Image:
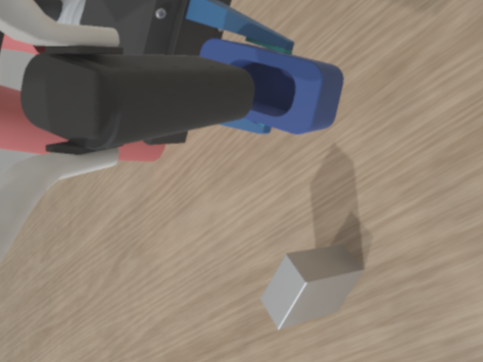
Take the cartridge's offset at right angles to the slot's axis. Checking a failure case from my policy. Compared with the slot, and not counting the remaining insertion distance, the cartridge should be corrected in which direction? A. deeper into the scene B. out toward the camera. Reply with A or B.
B
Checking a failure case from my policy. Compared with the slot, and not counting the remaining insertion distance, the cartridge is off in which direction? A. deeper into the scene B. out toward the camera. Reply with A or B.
A
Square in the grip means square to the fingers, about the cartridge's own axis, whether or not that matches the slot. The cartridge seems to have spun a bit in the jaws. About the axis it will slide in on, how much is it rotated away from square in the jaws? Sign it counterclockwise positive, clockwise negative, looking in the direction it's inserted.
-13.6°
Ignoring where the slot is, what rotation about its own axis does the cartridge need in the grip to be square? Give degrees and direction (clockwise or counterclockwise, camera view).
13.6° counterclockwise
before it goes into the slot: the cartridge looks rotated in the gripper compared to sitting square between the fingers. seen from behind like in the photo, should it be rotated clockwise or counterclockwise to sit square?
counterclockwise
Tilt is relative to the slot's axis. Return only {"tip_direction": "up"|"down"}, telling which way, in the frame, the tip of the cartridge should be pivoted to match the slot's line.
{"tip_direction": "down"}
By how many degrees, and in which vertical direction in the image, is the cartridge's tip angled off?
3.1° up
